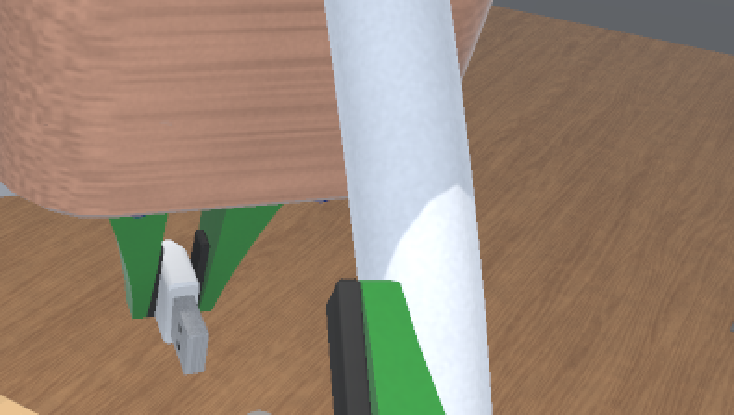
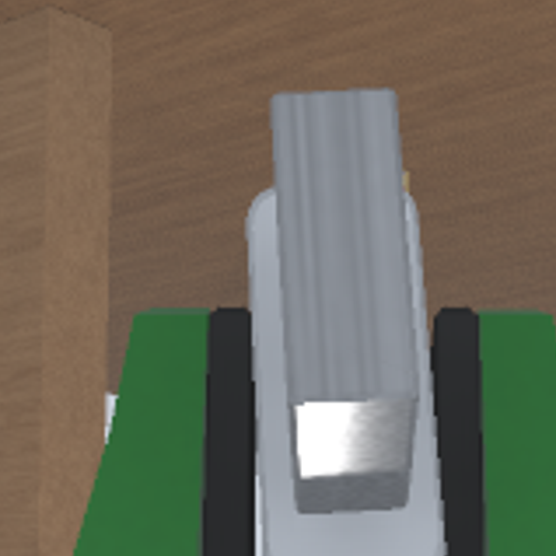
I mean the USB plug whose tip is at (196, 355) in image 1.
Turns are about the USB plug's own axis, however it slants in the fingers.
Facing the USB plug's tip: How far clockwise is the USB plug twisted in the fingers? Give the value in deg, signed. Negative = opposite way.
-4
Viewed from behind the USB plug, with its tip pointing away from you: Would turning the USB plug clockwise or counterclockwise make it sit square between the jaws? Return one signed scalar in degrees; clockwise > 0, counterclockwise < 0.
-4
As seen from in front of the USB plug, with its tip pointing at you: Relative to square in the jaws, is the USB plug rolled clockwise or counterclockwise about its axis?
Counterclockwise
